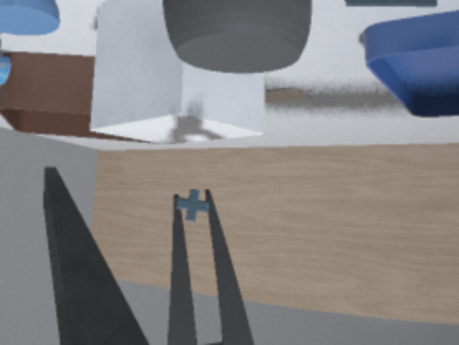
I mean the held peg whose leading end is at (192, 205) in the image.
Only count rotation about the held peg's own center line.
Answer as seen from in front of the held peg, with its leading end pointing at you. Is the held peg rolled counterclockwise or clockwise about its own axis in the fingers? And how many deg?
Clockwise, 17°
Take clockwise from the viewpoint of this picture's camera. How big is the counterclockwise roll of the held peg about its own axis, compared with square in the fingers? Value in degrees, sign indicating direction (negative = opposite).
-17
